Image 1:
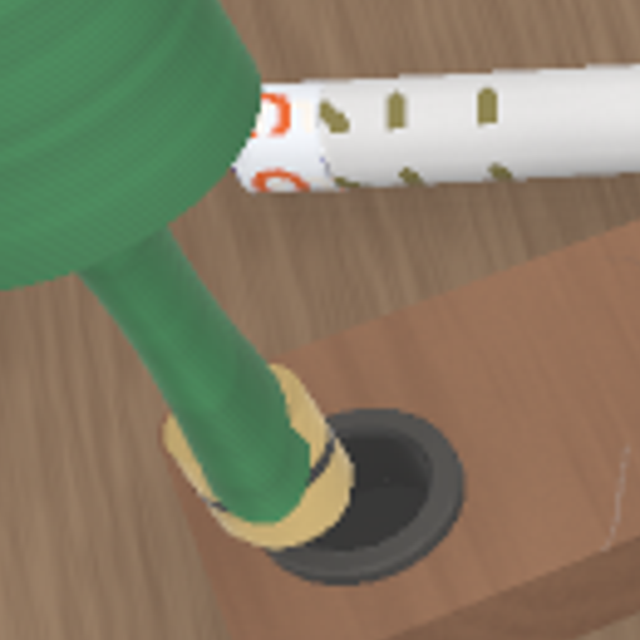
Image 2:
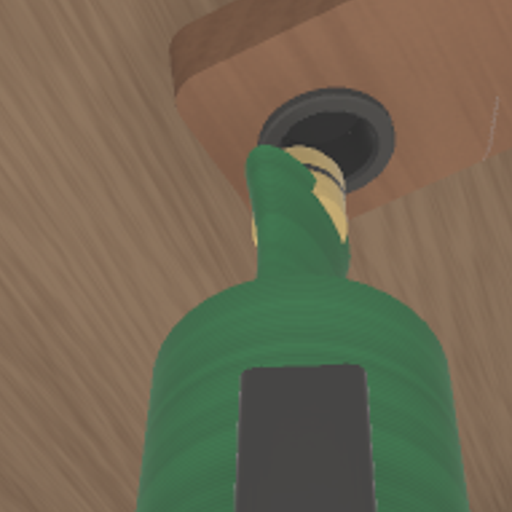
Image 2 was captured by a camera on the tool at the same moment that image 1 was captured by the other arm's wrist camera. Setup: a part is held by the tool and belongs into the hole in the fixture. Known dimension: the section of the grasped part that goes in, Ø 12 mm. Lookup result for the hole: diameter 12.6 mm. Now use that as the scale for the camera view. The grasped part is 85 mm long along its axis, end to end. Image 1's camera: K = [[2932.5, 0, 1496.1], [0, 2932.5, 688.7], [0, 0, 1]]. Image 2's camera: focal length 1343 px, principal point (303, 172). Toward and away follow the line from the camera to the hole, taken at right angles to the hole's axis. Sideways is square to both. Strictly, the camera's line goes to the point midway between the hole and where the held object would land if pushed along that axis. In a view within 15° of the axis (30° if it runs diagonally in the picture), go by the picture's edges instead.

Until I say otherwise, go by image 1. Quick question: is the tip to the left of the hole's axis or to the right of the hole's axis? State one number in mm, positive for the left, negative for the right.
5.1
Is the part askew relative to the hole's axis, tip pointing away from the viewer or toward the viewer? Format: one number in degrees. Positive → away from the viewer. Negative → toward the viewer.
-12
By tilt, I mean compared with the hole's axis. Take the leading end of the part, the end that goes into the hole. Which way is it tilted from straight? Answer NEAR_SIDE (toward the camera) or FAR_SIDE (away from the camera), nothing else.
NEAR_SIDE
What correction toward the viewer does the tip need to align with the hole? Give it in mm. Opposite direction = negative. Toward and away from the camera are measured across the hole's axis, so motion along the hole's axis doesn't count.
-0.3
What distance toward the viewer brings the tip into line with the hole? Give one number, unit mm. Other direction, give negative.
-0.3
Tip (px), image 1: (295, 506)
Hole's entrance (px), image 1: (354, 488)
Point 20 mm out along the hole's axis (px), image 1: (277, 349)
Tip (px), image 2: (298, 177)
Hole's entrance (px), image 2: (328, 150)
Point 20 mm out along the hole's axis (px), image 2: (355, 259)
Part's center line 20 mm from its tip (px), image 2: (299, 271)
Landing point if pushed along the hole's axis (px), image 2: (296, 169)
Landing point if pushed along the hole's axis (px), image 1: (301, 516)
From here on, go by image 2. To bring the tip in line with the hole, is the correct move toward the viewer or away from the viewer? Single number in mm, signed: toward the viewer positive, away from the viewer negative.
2.1
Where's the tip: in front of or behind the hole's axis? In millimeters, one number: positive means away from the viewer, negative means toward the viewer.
2.1
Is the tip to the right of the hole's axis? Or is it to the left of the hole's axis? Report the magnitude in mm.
4.6 mm left
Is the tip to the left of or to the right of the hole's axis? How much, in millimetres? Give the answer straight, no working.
4.6 mm left
